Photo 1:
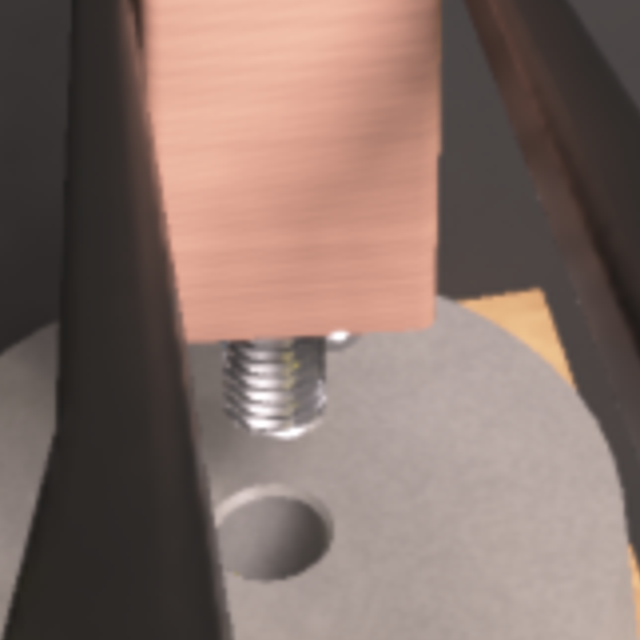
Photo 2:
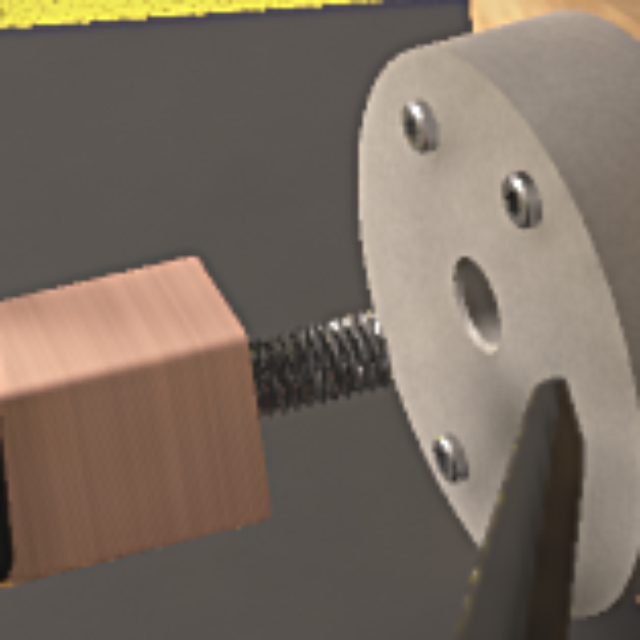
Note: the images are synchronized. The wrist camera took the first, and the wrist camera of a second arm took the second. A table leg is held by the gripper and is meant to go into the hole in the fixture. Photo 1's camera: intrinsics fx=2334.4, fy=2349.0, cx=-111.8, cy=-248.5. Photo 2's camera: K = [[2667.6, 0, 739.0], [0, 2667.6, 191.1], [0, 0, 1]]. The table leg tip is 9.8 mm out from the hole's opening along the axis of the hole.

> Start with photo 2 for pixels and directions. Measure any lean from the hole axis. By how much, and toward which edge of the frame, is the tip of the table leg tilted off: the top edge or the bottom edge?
4° toward the bottom edge

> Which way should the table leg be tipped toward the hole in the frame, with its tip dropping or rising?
rising

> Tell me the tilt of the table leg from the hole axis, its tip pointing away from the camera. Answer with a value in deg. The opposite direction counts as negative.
-7

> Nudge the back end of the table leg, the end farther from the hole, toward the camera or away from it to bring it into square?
Toward the camera

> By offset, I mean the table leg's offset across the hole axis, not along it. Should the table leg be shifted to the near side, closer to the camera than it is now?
Yes

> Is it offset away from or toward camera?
Away
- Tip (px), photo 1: (274, 405)
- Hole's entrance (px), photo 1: (269, 531)
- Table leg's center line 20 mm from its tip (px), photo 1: (272, 189)
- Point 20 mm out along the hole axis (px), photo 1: (228, 329)
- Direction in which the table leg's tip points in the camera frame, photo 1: [0.08, 0.90, 0.43]
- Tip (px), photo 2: (380, 349)
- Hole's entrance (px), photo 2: (477, 304)
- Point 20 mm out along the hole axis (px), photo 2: (291, 364)
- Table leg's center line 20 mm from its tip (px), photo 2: (180, 398)
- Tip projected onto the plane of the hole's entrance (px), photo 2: (468, 320)
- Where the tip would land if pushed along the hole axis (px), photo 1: (292, 501)
